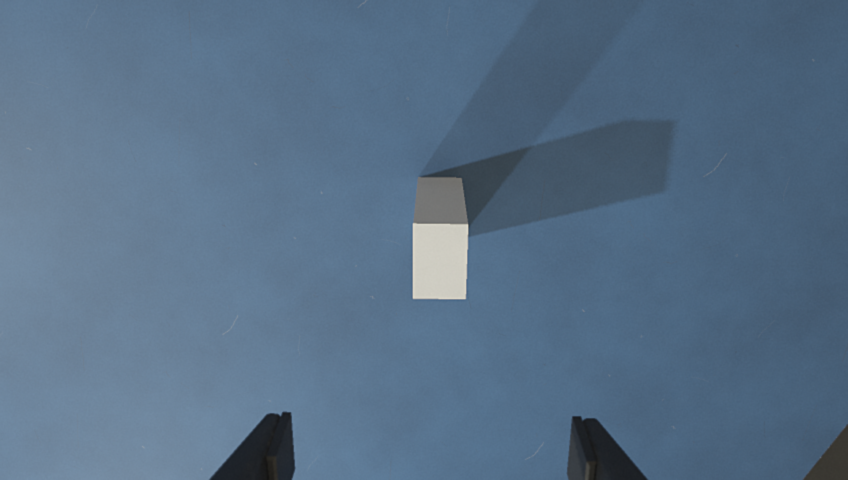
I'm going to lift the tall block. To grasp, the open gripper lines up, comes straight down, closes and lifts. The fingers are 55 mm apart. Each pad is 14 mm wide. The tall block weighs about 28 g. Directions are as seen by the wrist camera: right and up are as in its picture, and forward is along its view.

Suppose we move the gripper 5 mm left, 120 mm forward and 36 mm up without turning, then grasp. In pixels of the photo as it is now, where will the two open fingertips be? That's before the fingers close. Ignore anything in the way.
(342, 251) and (488, 253)

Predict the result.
It's held firmly, and lifts cleanly.
